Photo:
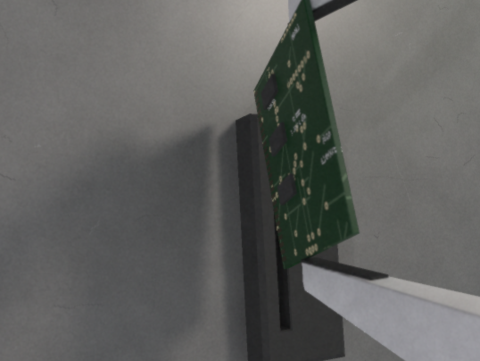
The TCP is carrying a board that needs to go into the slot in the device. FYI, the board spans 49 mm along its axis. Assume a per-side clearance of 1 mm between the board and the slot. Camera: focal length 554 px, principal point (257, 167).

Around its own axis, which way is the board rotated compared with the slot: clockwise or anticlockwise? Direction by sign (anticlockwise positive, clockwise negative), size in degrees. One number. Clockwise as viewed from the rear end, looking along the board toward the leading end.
2
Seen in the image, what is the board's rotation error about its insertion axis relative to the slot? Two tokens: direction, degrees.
anticlockwise 2
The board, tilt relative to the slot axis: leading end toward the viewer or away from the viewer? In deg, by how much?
10 degrees away
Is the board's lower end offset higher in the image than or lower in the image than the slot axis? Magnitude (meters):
0.0184 m higher
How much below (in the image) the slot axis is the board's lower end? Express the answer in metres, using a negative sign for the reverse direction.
-0.0184
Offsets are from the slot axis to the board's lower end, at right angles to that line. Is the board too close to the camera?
Yes.
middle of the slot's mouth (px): (280, 236)
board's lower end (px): (270, 175)
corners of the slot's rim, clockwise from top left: (270, 145), (280, 145), (291, 329), (281, 330)
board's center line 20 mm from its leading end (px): (290, 152)
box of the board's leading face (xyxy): [253, 92, 288, 266]
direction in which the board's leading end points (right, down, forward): [-0.24, 0.31, 0.92]
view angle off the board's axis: 23 degrees
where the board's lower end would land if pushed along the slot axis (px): (258, 178)
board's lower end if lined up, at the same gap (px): (293, 236)
